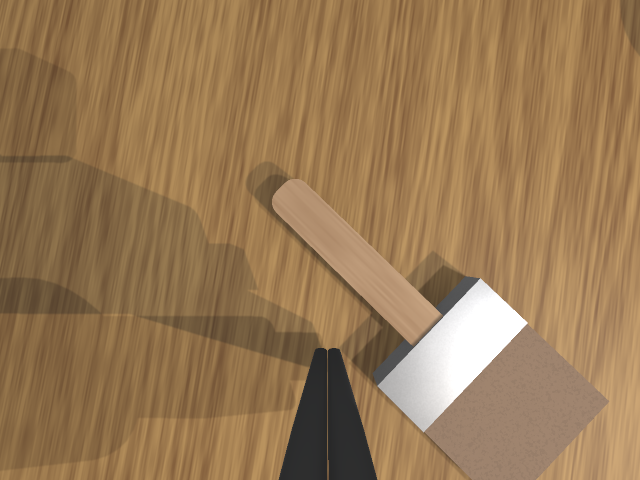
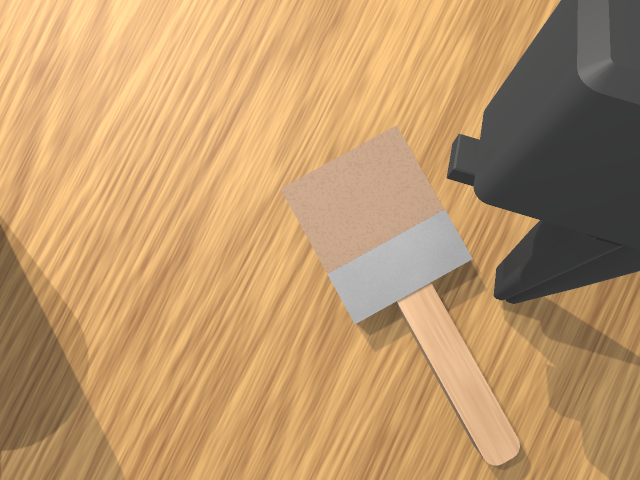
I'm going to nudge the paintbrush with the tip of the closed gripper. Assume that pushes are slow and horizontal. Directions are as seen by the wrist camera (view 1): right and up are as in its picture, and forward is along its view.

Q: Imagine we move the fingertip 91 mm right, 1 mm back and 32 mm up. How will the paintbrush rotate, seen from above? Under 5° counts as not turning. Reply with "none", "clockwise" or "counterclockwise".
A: clockwise

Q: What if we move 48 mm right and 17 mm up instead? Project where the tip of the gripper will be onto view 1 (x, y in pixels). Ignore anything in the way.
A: [437, 324]
